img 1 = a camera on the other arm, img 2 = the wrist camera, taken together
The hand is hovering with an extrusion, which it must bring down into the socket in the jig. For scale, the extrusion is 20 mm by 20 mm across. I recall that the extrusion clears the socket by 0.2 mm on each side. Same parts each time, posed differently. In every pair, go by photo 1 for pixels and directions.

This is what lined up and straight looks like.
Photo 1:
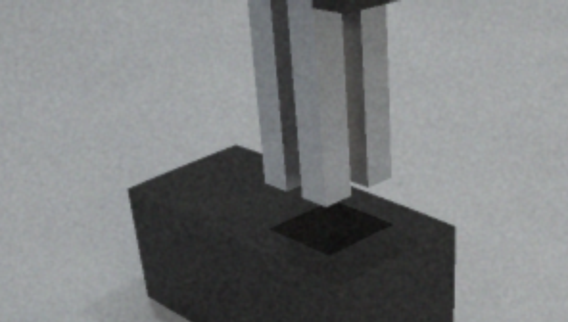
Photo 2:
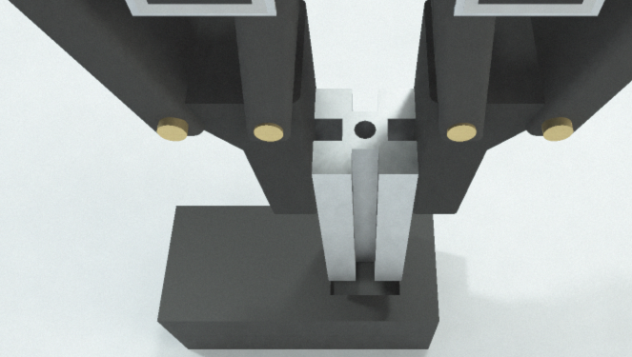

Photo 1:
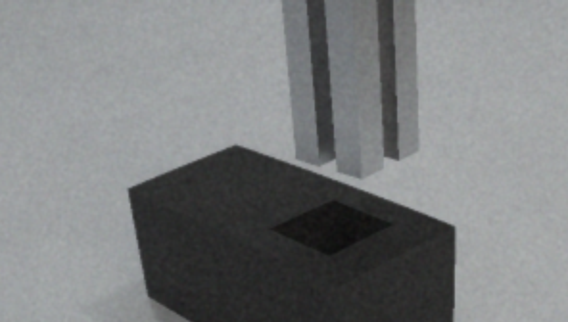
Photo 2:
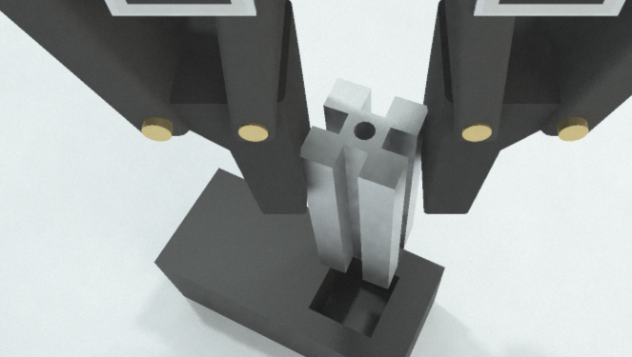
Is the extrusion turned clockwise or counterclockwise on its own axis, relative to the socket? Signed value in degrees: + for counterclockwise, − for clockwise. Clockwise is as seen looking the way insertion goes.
4

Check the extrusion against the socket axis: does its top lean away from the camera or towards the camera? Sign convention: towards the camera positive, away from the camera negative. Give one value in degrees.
0

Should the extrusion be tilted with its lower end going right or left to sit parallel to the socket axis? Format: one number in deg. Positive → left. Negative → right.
1

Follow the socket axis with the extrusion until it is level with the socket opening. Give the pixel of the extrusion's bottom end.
(360, 211)
